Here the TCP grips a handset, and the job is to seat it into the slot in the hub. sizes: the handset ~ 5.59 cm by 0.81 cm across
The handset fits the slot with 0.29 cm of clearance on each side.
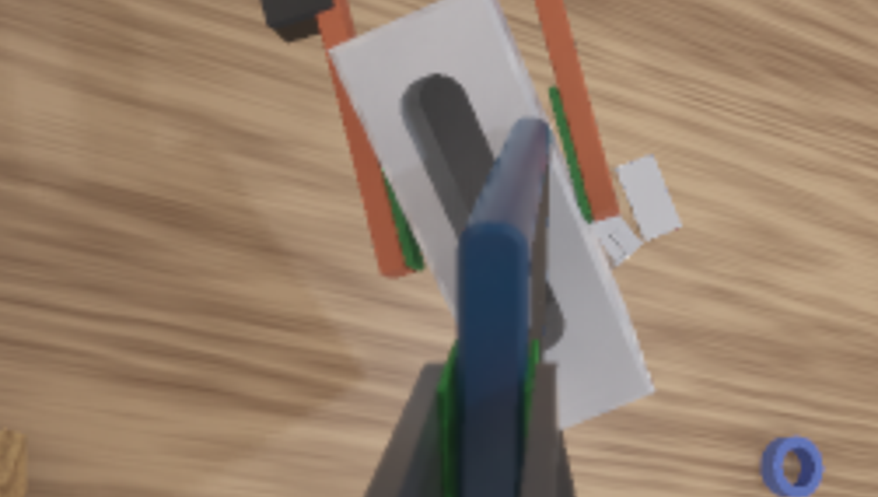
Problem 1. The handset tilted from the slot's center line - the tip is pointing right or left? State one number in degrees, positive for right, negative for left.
2.4
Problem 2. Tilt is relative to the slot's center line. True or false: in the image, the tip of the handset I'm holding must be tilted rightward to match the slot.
False
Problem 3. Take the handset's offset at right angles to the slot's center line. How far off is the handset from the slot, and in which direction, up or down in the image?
6.8 mm down
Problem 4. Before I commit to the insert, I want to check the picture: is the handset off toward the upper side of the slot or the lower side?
It's off toward the lower side in the picture.
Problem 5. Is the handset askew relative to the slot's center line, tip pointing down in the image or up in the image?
Up
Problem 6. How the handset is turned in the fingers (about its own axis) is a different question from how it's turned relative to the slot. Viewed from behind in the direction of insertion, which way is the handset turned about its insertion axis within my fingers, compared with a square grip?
Clockwise
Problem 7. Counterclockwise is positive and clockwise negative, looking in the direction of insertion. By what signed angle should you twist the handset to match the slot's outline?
+24.9°
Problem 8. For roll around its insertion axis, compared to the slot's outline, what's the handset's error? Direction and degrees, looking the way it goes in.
Clockwise 24.9°
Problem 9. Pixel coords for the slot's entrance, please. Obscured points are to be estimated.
[485, 220]
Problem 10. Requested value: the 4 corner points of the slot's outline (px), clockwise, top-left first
[389, 92], [453, 64], [573, 338], [514, 363]
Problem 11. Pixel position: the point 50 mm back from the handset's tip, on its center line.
[513, 331]
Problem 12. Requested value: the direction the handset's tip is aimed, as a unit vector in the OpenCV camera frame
[0.00, -0.33, 0.94]
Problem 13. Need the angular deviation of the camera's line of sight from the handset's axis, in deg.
14.6°
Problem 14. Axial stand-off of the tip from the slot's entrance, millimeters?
Unclear when looking along the axis: probably 0 to 16 mm. A look from the side would help.
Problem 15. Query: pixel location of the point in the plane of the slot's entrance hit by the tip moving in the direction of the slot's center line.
[528, 252]
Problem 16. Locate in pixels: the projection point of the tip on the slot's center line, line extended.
[484, 221]
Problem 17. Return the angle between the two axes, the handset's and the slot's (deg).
3.7°
